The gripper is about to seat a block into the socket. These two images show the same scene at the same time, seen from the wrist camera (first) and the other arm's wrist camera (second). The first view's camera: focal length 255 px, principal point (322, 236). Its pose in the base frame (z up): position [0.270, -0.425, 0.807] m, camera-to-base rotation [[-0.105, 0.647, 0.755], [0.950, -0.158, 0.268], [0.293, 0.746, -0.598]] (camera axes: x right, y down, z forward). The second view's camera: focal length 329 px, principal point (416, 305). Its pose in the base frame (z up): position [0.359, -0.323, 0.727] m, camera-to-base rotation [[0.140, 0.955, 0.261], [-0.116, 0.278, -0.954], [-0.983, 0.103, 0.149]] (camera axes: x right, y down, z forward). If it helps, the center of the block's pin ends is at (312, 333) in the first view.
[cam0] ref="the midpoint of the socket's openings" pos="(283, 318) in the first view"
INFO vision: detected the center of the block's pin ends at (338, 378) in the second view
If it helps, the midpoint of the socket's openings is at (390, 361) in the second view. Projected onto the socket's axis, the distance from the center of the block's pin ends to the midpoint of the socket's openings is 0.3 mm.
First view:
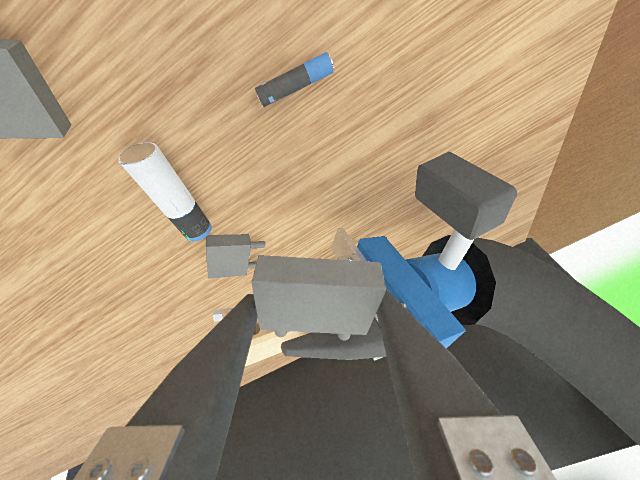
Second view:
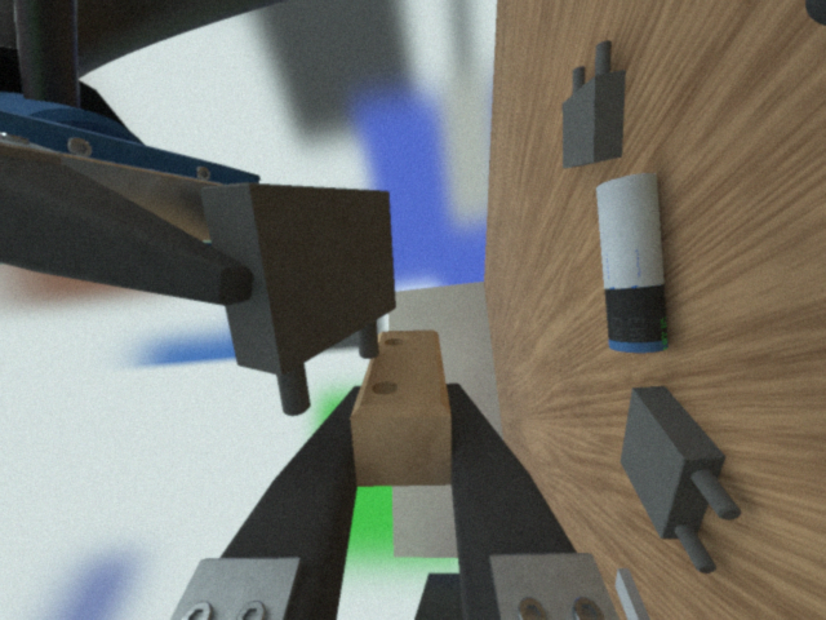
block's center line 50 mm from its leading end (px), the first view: (320, 271)
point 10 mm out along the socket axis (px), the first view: (283, 307)
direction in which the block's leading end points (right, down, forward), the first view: [-0.08, 0.72, 0.69]
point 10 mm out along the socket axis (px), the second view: (388, 331)
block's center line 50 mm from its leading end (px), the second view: (316, 190)
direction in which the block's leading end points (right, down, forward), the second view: [0.04, 0.96, 0.28]
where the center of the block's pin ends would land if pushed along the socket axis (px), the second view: (338, 379)
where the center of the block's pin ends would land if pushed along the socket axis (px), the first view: (312, 333)
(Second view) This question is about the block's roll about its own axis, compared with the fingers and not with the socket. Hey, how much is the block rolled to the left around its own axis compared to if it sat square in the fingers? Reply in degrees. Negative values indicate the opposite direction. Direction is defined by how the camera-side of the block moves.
1.4
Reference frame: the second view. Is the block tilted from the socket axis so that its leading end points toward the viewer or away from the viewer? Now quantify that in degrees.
away, 0.3°
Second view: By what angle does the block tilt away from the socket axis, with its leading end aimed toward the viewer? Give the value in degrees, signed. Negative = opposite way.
-0.3
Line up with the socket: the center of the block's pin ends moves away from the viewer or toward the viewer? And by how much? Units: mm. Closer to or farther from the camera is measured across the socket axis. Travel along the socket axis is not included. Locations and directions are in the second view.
away, 8.1 mm
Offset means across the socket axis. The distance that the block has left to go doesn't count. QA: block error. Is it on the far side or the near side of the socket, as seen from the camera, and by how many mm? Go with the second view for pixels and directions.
Near side, 8.1 mm
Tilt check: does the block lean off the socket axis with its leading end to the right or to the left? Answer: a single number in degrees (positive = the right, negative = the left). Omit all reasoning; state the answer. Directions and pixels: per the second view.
0.6
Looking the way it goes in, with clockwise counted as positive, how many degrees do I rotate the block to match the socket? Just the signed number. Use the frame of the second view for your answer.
-24.4
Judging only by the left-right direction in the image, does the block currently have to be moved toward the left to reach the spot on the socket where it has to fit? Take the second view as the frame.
No
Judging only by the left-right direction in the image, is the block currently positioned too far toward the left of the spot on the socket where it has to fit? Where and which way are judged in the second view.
Yes
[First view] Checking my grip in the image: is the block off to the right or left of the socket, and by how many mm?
Right, 14.9 mm
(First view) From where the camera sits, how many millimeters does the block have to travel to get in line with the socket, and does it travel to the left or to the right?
14.9 mm, to the left
